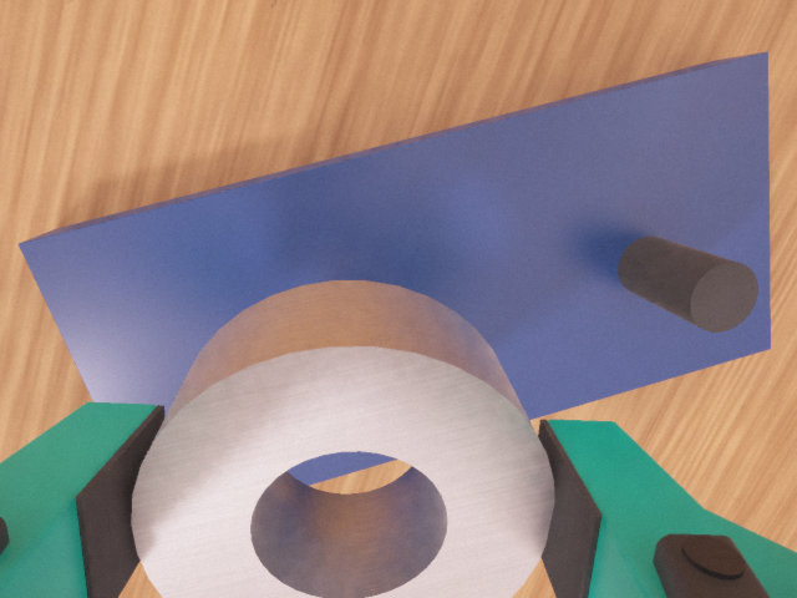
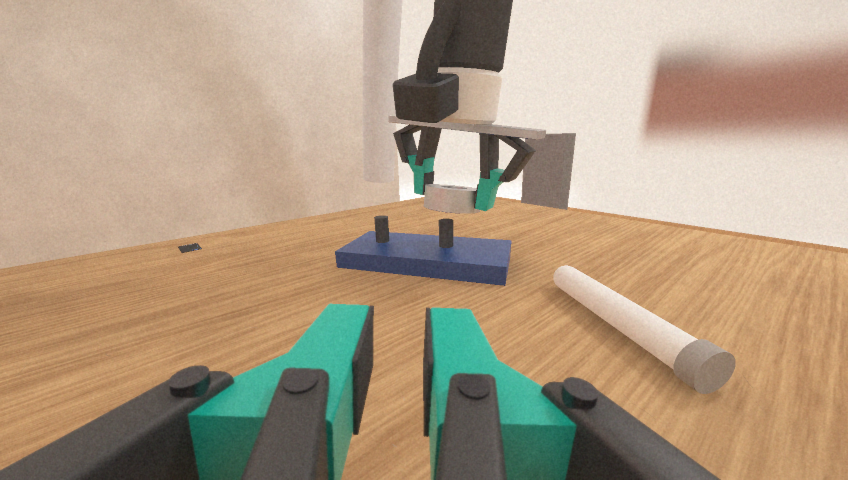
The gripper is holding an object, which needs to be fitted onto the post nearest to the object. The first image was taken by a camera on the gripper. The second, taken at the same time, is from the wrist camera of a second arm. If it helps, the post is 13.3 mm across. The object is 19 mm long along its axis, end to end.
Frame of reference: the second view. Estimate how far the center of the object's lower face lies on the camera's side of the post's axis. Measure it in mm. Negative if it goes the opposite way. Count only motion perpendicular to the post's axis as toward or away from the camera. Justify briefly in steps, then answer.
The second view: leading end at [451, 208], post at [446, 220]
The first view: leading end at [349, 433], post at [379, 397]
Let g be the gap along the axis, d the offset away from the second view's camera, and s the offset to the right in the second view
s ≈ 5.1 mm
In the second view it looks 10.4 mm out along the axis: 0.97 g + 0.25 d = 10.4
In the first view it looks 4.1 mm out along the axis: 0.48 g + 0.85 d + 0.22 s = 4.1
Solving: g = 11.5 mm, d = -3.0 mm
=> +3.0
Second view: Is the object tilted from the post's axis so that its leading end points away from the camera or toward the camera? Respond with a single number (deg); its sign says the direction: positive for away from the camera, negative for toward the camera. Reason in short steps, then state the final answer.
If it were straight, the object would be seen about 78° from end-on
It's seen about 82° from end-on
Its back end leans 82 - 78 = 4° away from the camera, so its leading end points toward the camera
=> -4
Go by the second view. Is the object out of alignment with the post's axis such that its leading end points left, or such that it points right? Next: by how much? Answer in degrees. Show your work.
Leading end at [451, 208]
10 mm back along its center line: [452, 197]
If it were straight, that would be at [451, 197]
The difference has a component of 1.2 px right
At about 1.15 px/mm, that's 1.2 / 1.15 = 1.0 mm
Its back end leans asin(1.0 / 10) = 6° that way, so its leading end points left
=> Left, 6 deg
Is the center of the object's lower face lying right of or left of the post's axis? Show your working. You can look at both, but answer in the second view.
Leading end at [451, 208], post at [446, 220]
Gap along the axis ≈ 11.5 mm
Pushed straight on, it lands at [451, 221]
Its miss has a component of 5.7 px right
Scale that way ≈ 1.11 px/mm
Offset = 5.7 / 1.11 = 5.1 mm
=> Right
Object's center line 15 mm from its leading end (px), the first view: [350, 507]
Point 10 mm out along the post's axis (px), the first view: [387, 427]
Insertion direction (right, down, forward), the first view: [-0.15, -0.30, 0.94]
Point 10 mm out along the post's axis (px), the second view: [445, 209]
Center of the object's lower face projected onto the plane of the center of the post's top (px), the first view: [344, 397]
